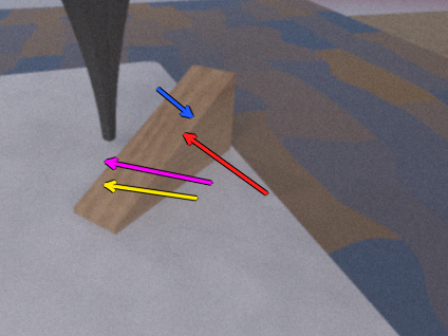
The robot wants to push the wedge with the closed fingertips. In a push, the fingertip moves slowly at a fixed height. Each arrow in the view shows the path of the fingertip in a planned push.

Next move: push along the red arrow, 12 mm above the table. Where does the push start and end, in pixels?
From (266, 193) to (185, 135)

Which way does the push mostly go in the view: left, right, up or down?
left

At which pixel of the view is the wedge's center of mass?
(176, 141)

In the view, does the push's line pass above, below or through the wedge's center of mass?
Above it

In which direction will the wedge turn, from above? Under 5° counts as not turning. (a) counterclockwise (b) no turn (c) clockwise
a
